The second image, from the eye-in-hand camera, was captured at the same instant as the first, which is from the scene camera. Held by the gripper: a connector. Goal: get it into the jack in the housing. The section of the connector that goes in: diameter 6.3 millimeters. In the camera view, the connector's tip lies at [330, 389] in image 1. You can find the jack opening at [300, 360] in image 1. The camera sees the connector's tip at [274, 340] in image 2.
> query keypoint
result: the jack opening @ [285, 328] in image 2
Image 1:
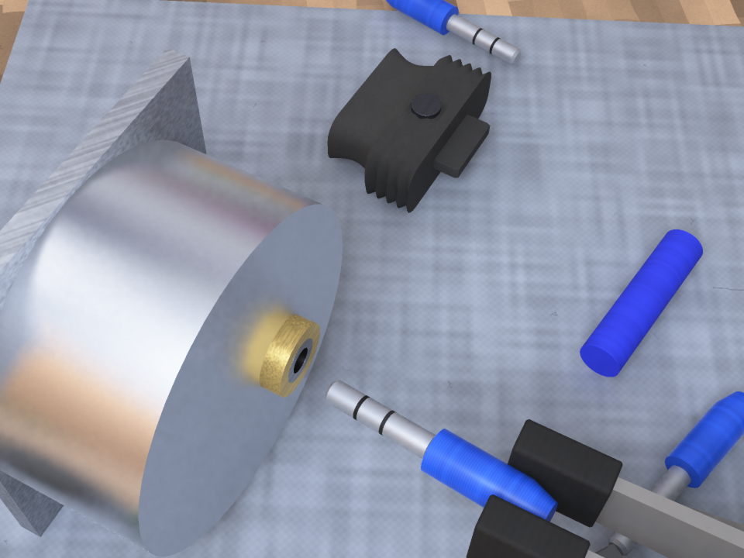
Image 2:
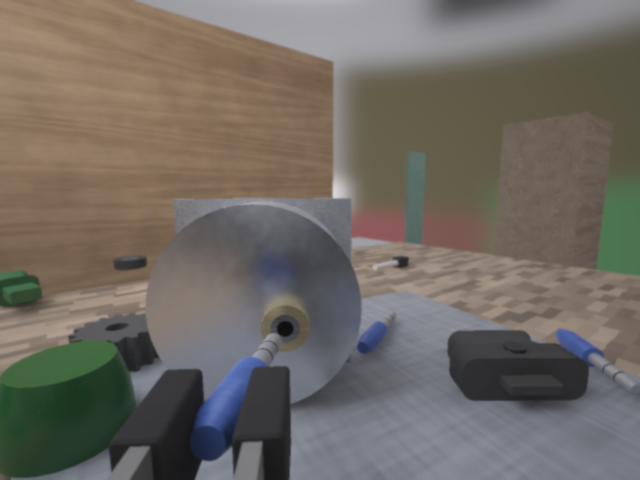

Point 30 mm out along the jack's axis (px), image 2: [280, 367]
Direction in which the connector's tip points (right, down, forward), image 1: [-0.82, -0.42, 0.40]
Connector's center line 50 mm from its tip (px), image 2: [226, 414]

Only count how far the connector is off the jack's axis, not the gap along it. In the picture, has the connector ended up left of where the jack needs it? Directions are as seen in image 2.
Yes

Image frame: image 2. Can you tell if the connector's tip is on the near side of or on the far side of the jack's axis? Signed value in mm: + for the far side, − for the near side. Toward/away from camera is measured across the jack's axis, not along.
0.7

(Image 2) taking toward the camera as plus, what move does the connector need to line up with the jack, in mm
+0.7 mm
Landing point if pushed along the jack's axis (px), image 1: [293, 371]
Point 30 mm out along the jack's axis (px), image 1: [409, 411]

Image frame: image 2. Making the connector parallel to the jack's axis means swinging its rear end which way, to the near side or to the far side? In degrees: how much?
Far side, 5°

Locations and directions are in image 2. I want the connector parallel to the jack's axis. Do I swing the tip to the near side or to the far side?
Near side
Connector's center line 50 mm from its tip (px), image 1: [509, 493]
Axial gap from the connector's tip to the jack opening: 10.5 mm
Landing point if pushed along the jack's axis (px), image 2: [276, 329]

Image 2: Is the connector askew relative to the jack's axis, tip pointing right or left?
Right

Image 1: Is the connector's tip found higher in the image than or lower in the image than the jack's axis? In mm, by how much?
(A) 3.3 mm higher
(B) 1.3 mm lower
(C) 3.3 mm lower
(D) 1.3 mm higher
C
